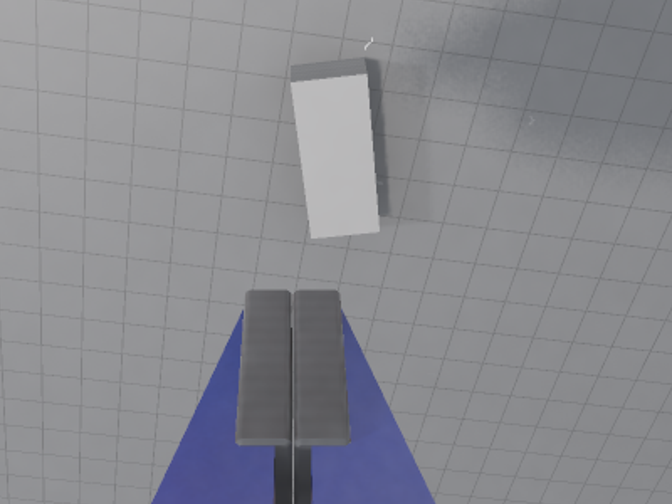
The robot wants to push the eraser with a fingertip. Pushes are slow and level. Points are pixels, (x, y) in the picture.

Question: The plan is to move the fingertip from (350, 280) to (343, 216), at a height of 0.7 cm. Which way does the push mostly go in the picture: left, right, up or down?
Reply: up

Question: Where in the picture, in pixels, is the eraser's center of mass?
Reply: (336, 151)

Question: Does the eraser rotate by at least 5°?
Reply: No
